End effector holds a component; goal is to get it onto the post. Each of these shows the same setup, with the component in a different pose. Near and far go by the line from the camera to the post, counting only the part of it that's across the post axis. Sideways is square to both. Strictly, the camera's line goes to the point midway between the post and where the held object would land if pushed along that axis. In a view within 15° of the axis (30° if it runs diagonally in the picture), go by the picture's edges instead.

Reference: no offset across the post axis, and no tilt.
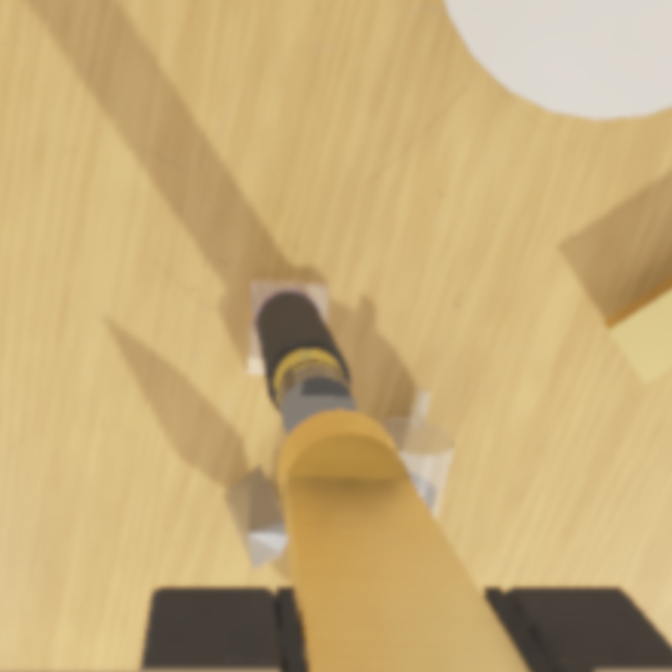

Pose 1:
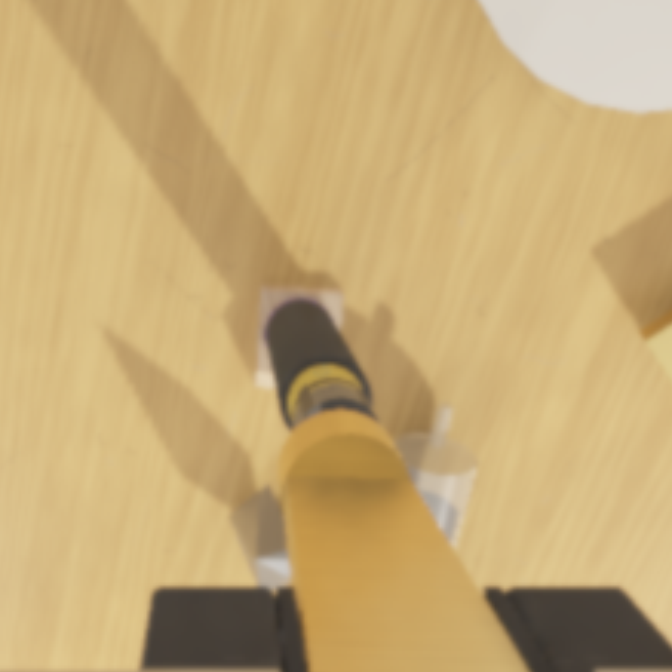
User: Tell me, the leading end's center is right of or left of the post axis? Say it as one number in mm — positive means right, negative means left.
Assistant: -2
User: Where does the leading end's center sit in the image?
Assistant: x=337, y=469
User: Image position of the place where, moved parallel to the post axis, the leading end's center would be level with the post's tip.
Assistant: x=330, y=446

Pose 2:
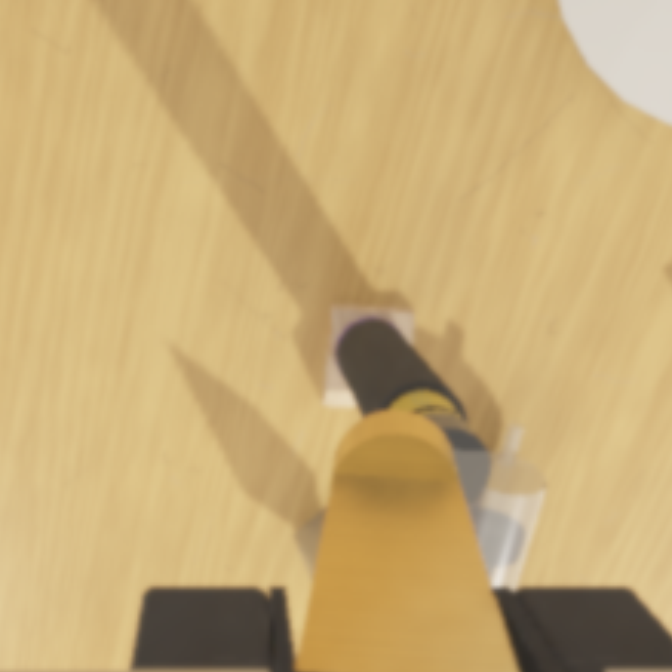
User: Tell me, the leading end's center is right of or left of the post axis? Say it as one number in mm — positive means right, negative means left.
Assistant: -7
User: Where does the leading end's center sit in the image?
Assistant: x=393, y=469
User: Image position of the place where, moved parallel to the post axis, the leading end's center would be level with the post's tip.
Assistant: x=383, y=450

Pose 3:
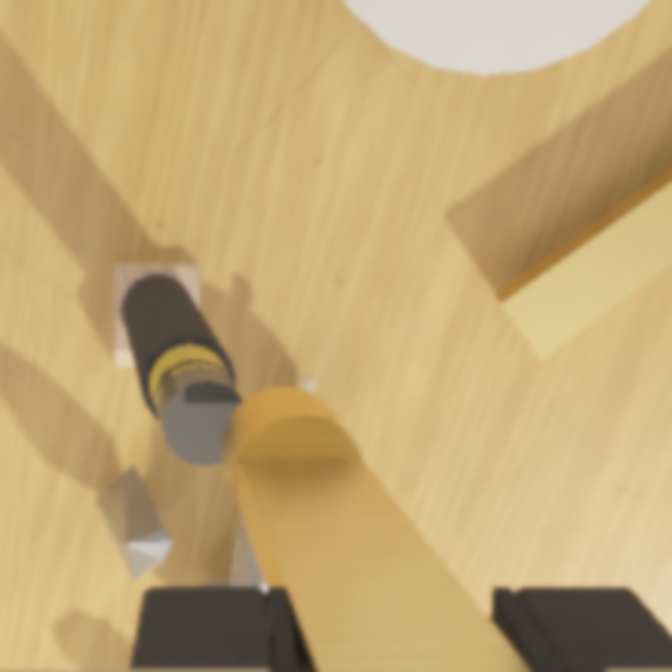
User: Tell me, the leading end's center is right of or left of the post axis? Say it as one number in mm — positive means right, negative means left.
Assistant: 9
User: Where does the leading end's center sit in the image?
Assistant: x=281, y=445
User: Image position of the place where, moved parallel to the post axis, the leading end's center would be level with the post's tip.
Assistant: x=270, y=427

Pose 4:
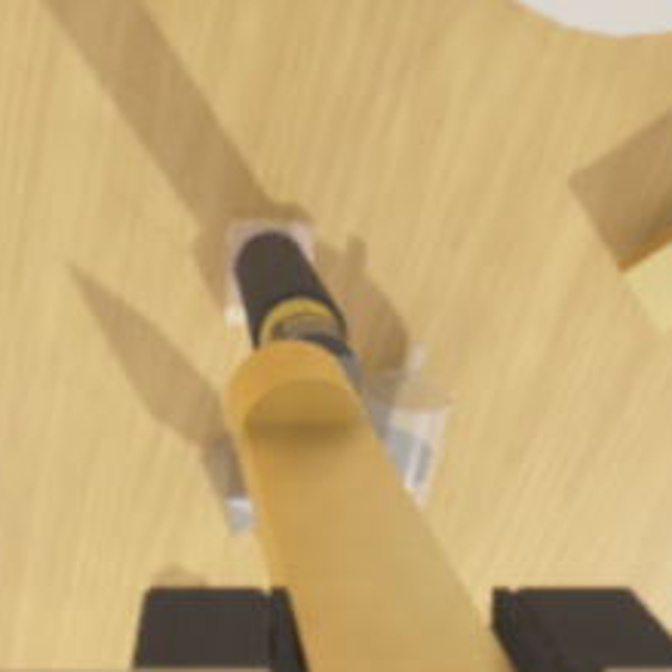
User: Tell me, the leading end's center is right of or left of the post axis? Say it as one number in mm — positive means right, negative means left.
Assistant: -6
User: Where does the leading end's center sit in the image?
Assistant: x=286, y=398
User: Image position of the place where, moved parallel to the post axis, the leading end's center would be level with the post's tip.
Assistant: x=280, y=378

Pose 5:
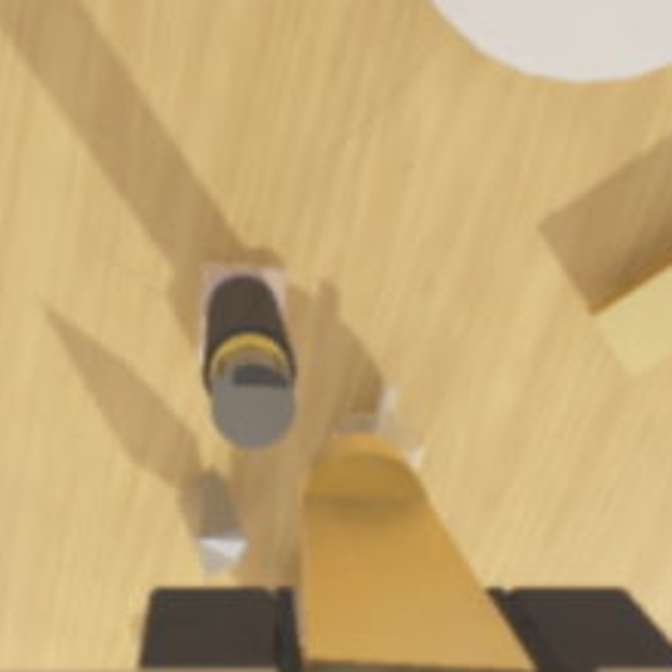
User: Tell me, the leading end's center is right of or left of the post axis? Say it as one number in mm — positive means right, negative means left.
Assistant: 16
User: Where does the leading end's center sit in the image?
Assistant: x=357, y=492
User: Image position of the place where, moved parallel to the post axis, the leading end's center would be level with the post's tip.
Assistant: x=350, y=473

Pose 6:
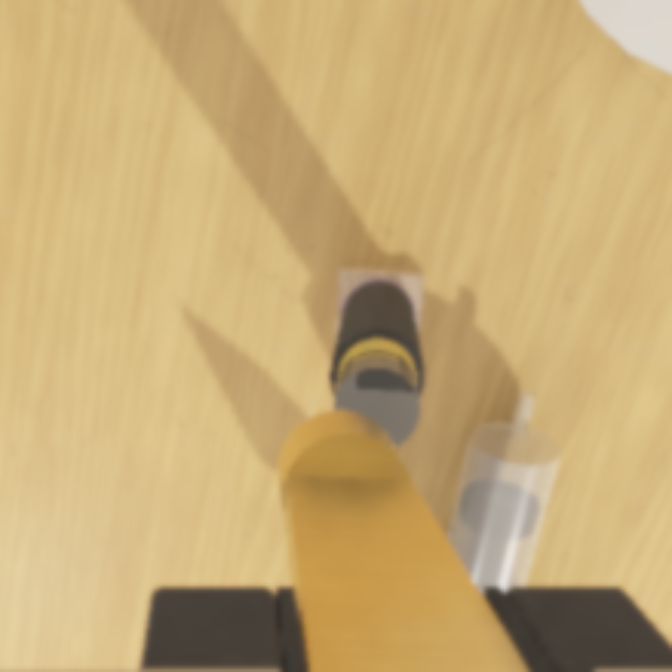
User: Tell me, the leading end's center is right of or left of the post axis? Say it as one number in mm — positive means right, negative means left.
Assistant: -6
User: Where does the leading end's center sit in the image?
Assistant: x=337, y=469
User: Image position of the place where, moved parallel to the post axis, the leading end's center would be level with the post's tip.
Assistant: x=340, y=450

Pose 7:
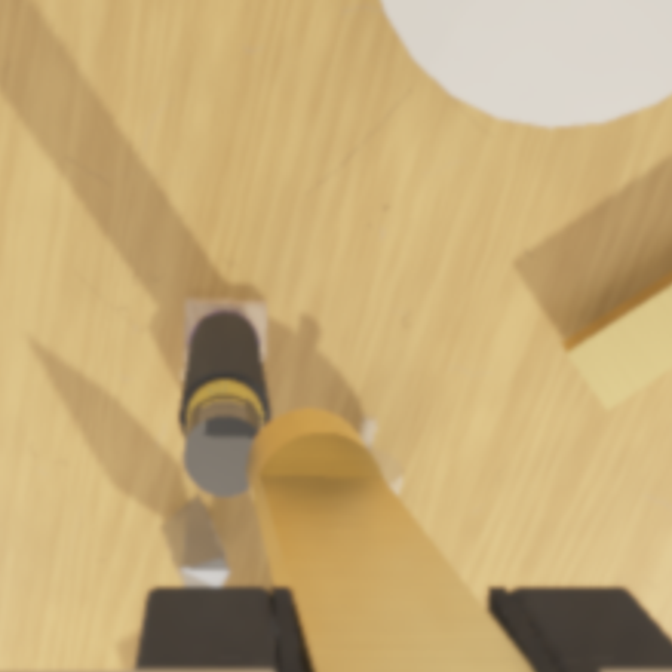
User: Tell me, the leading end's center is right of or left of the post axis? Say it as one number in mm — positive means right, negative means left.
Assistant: 13
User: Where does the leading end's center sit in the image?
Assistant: x=306, y=467
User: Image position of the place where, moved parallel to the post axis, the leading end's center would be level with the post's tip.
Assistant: x=300, y=443
